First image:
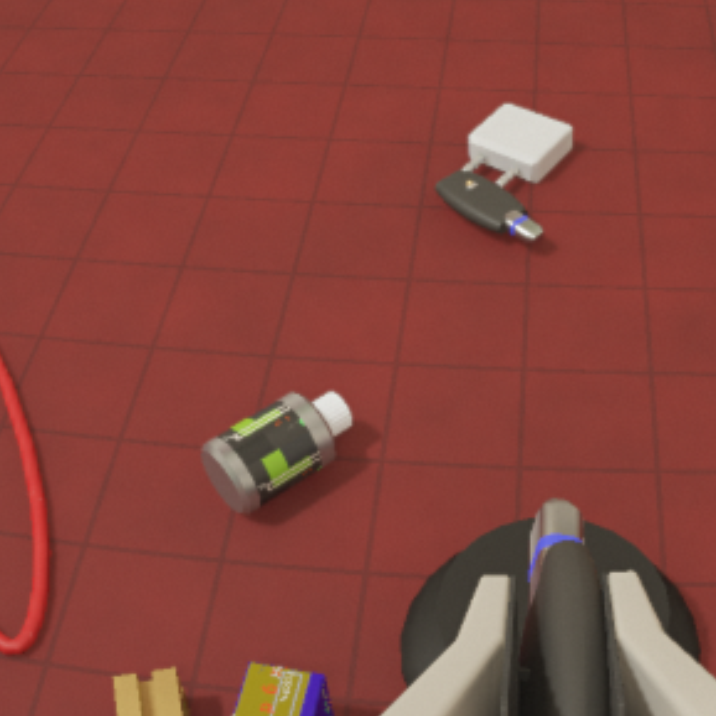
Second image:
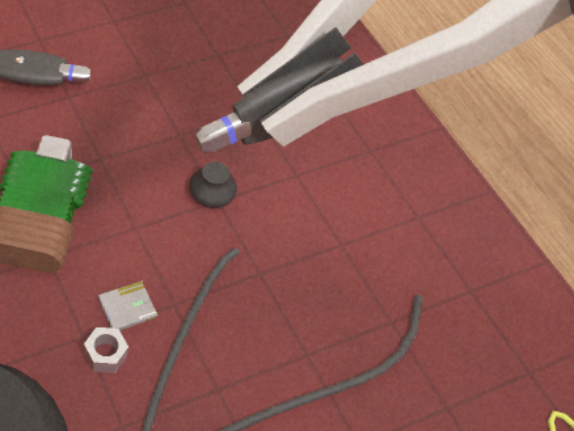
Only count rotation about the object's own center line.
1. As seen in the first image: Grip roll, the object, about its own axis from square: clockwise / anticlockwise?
Clockwise
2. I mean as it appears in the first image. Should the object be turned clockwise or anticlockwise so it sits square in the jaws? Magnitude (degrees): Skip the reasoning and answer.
15° anticlockwise
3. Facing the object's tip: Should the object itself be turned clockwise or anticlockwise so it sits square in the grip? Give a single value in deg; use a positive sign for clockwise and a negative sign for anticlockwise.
15
